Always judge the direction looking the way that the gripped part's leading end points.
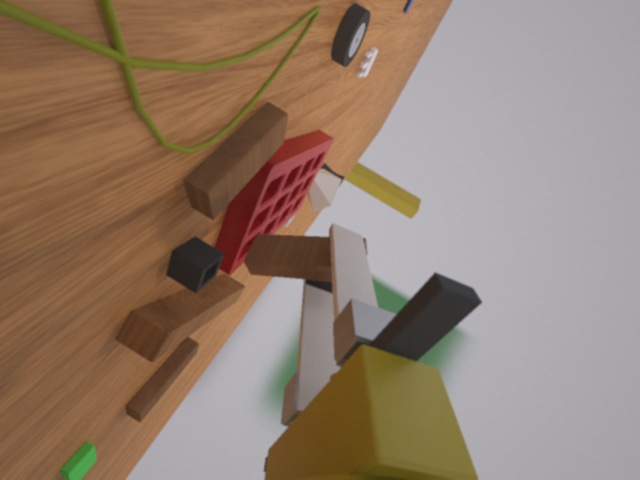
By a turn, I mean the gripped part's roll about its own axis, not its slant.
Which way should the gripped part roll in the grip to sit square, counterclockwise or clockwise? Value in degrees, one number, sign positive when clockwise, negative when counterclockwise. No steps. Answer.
20
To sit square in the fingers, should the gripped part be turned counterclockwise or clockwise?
clockwise
